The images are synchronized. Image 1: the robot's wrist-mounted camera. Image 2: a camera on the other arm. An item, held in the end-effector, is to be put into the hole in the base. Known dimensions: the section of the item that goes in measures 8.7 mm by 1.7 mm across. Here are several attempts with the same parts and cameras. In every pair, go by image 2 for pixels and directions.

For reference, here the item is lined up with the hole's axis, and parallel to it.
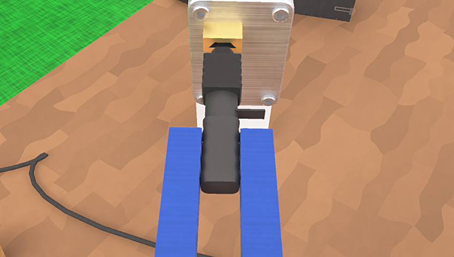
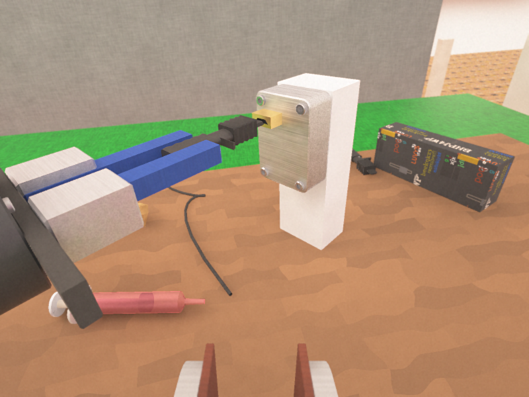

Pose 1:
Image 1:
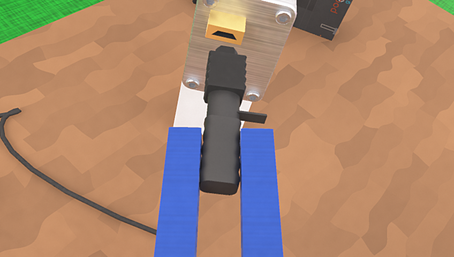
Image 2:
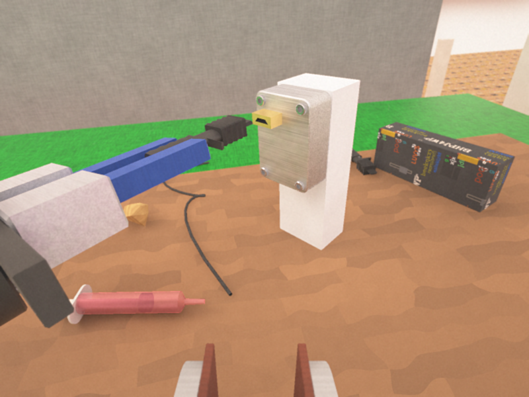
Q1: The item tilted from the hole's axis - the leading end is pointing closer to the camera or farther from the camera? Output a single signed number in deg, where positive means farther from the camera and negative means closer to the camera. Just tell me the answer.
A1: 2
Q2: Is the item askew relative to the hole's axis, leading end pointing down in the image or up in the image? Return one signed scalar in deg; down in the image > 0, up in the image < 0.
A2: -2

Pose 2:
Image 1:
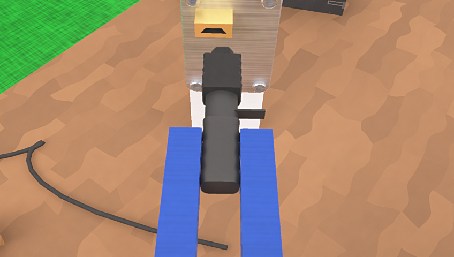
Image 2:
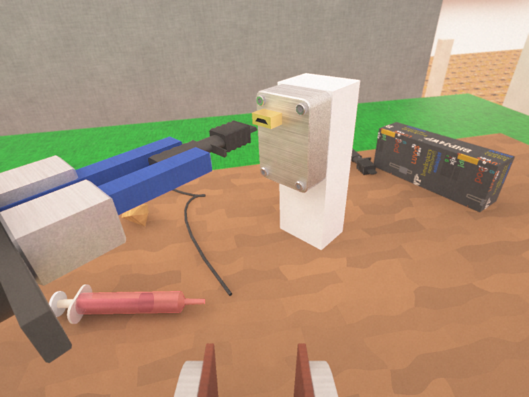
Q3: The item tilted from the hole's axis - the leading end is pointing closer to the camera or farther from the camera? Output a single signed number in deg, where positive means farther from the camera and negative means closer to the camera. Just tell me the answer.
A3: 0
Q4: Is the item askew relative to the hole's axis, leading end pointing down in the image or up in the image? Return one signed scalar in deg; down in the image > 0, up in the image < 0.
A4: 0

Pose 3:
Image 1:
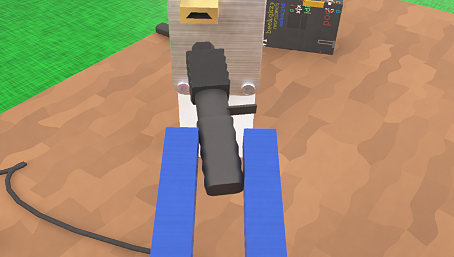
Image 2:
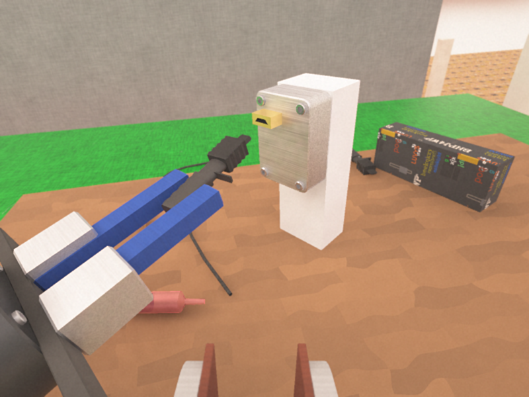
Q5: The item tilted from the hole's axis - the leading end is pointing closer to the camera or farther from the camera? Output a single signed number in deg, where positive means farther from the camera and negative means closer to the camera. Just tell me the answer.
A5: 1
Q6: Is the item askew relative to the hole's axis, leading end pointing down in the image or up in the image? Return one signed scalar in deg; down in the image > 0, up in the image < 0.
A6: -17

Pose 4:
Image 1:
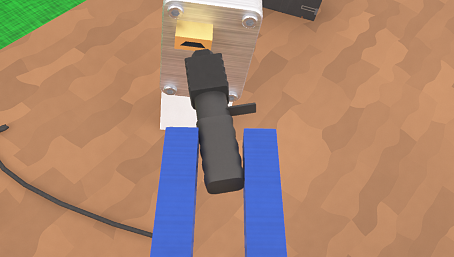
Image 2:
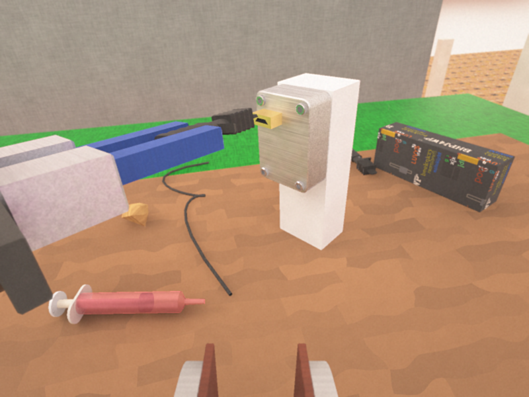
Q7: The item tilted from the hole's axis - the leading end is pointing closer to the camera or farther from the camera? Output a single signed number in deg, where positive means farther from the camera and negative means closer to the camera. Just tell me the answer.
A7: 10
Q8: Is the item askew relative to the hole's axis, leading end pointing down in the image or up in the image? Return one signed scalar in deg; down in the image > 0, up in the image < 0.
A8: 2
